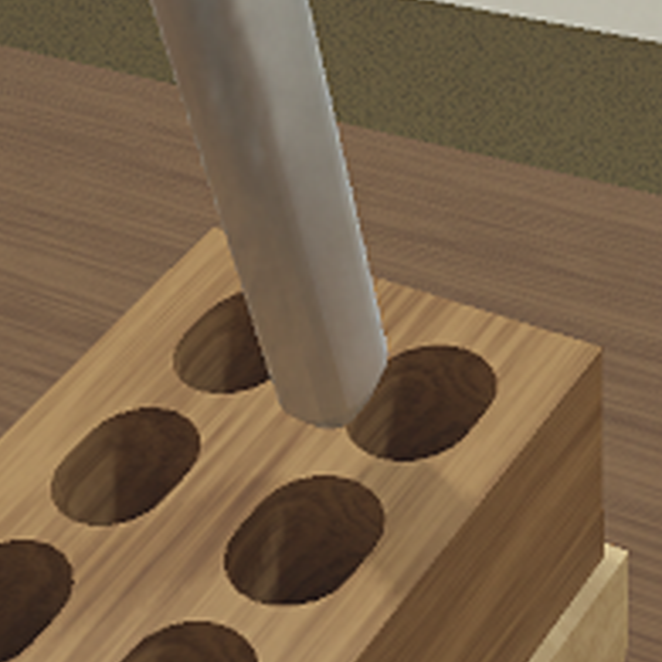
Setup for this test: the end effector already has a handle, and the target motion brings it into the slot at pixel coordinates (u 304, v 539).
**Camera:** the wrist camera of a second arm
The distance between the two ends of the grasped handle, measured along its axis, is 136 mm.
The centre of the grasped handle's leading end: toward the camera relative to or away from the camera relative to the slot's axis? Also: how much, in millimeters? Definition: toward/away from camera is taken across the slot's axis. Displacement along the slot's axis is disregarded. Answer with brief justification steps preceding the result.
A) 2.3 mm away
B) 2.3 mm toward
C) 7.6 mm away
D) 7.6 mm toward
Leading end at [340, 401], slot at [304, 539]
Gap along the axis ≈ 11.5 mm
Pushed straight in, it lands at [354, 477]
Its miss has a component of 48.8 px away from the camera
Scale that way ≈ 6.45 px/mm
Offset = 48.8 / 6.45 = 7.6 mm
Answer: C
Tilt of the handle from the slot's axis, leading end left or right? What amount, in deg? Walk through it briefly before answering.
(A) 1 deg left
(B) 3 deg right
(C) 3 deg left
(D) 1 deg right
Leading end at [340, 401]
30 mm back along its center line: [276, 168]
If it were straight, that would be at [293, 156]
The difference has a component of 18.9 px left
At about 11.02 px/mm, that's 18.9 / 11.02 = 1.7 mm
Its tail end leans asin(1.7 / 30) = 3° that way, so its leading end points right
Answer: B
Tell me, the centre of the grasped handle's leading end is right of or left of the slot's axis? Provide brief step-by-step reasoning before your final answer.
Leading end at [340, 401], slot at [304, 539]
Gap along the axis ≈ 11.5 mm
Pushed straight in, it lands at [354, 477]
Its miss has a component of 62.2 px right
Scale that way ≈ 8.96 px/mm
Offset = 62.2 / 8.96 = 6.9 mm
Answer: right
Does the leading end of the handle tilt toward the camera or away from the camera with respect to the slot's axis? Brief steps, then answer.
Leading end at [340, 401]
30 mm back along its center line: [276, 168]
If it were straight, that would be at [293, 156]
The difference has a component of 6.8 px toward the camera
At about 6.4 px/mm, that's 6.8 / 6.4 = 1.1 mm
Its tail end leans asin(1.1 / 30) = 2° that way, so its leading end points away from the camera
Answer: away
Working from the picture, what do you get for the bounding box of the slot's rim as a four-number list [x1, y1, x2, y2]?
[224, 475, 384, 606]
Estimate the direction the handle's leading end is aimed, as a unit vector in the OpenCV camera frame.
[0.22, 0.54, 0.81]
